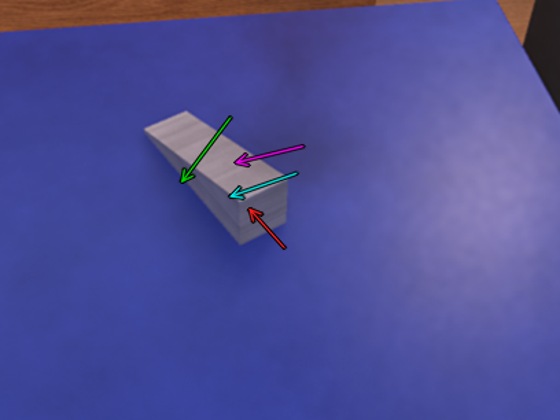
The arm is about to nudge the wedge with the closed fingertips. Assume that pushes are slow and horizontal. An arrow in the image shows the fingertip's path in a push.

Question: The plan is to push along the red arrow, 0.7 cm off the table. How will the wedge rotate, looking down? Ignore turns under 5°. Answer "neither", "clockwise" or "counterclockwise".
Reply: neither
